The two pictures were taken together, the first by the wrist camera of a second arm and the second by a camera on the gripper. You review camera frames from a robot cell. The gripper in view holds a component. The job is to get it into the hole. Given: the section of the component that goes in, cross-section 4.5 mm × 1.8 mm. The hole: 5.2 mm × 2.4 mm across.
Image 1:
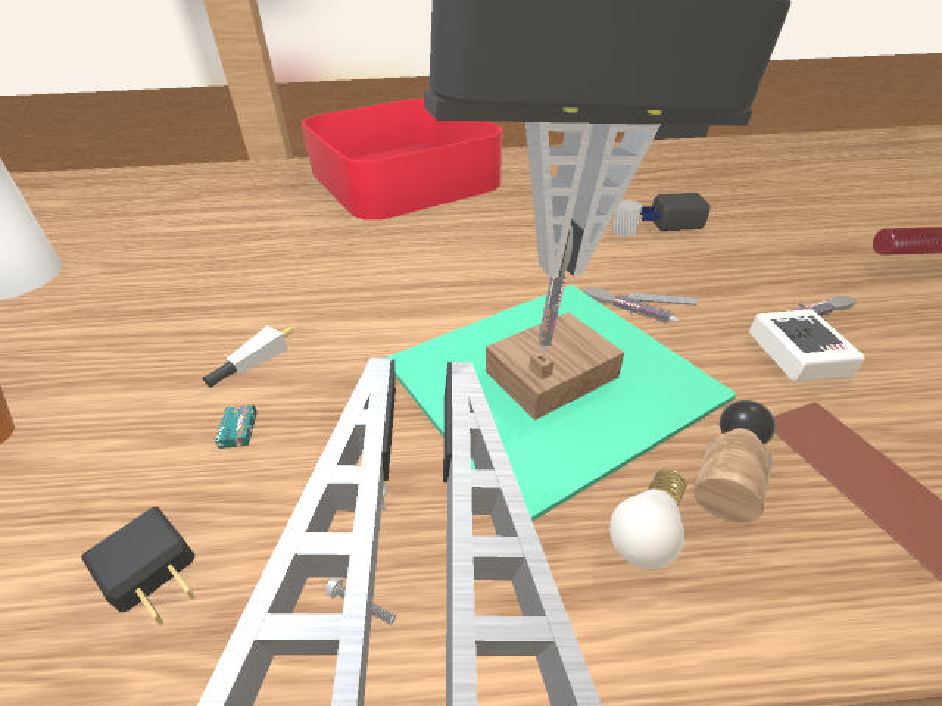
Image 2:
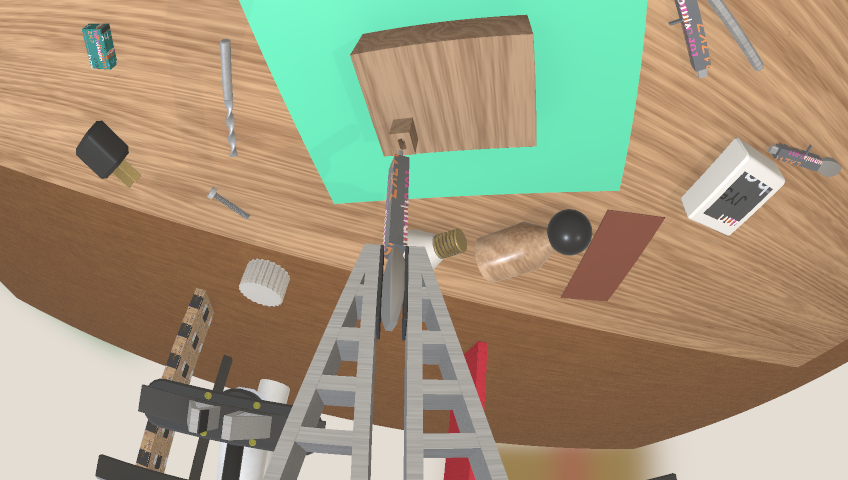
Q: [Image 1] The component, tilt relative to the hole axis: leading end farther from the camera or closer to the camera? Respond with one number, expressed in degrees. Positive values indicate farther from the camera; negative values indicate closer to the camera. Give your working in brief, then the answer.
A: If it were straight, the component would be seen about 51° from end-on
It's seen about 56° from end-on
Its tail end leans 56 - 51 = 5° farther from the camera, so its leading end points closer to the camera
=> -5

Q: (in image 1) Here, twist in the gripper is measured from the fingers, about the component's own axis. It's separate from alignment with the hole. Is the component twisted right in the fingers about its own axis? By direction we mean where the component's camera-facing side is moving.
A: No

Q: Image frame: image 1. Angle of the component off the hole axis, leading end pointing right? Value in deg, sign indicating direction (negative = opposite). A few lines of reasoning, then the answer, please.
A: Leading end at (542, 349)
30 mm back along its center line: (553, 298)
If it were straight, that would be at (547, 300)
The difference has a component of 5.7 px right
At about 2.13 px/mm, that's 5.7 / 2.13 = 2.7 mm
Its tail end leans asin(2.7 / 30) = 5° that way, so its leading end points left
=> -5

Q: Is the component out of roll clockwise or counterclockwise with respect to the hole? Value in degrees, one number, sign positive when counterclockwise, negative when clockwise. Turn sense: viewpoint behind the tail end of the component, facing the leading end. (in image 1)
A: -30

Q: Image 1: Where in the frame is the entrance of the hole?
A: (542, 358)

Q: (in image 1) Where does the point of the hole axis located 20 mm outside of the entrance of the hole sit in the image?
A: (545, 327)

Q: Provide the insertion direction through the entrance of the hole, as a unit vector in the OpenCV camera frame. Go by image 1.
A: [0.03, 0.76, 0.65]

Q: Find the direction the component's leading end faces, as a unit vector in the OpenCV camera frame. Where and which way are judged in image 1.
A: [-0.08, 0.80, 0.60]

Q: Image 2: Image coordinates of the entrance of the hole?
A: (402, 144)

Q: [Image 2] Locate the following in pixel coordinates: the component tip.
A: (399, 154)

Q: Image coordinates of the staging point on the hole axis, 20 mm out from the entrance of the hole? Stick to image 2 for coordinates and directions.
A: (393, 182)

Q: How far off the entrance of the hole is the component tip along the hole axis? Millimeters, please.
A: 6.0 mm

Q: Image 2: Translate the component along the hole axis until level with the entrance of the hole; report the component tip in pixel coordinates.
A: (402, 144)

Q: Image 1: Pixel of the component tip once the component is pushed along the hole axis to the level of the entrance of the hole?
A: (541, 358)
